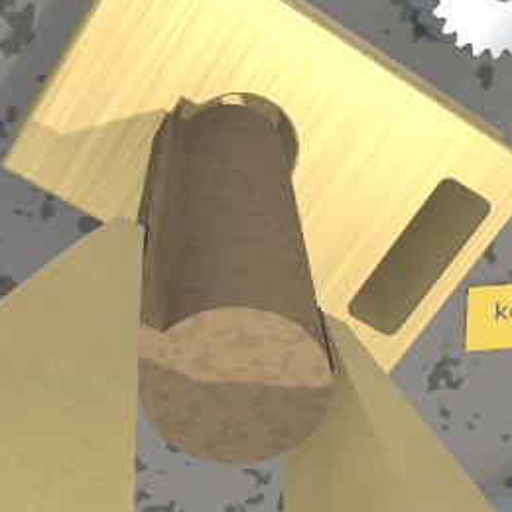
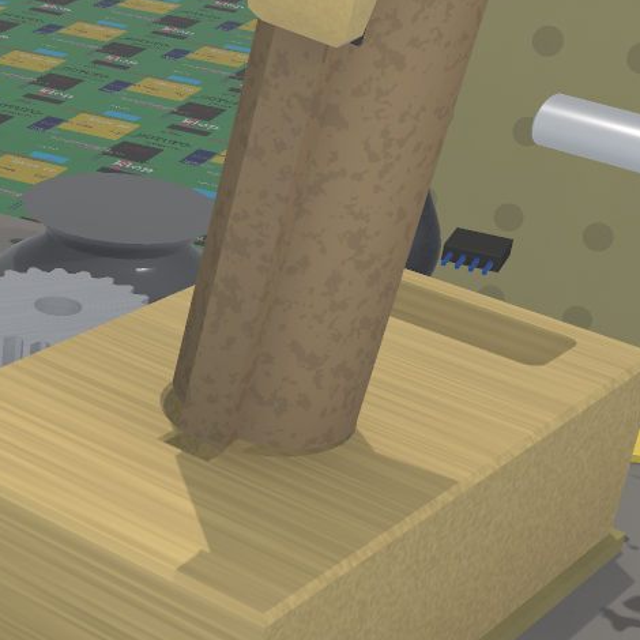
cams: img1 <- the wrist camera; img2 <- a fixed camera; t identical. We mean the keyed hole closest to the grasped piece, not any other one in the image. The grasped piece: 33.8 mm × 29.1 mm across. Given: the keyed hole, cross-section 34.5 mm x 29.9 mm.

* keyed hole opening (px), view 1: (238,151)
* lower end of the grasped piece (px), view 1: (228,158)
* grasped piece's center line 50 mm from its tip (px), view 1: (231,257)
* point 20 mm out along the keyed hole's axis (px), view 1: (246,176)
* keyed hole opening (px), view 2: (257,409)
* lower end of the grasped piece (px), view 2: (264,397)
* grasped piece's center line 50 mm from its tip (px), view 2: (347,92)
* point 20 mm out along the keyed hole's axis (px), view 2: (275,292)
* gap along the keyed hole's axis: 3.6 mm
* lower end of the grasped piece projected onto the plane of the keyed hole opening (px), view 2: (261,418)
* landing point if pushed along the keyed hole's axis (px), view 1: (227,154)

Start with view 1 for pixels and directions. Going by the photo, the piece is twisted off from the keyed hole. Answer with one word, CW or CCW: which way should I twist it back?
CW

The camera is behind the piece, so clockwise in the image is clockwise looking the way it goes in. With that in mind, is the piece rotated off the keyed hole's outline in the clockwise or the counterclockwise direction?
It's rotated off in the counterclockwise direction.

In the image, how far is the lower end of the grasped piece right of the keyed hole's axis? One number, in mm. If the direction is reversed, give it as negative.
-3.1

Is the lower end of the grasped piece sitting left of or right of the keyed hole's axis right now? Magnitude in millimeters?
left, 3.1 mm

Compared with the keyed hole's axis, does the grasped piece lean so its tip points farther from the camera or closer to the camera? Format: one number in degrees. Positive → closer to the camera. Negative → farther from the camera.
4

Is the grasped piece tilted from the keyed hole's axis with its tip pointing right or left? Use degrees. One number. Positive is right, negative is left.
5

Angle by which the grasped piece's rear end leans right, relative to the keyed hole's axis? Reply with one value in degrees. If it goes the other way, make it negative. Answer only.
-5

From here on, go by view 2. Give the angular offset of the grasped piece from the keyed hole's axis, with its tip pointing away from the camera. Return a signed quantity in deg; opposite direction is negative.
3

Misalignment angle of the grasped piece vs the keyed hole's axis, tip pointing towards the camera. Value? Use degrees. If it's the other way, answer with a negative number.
-3

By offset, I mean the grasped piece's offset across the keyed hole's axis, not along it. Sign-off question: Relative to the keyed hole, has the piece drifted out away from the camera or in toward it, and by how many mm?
In toward the camera, 3.0 mm
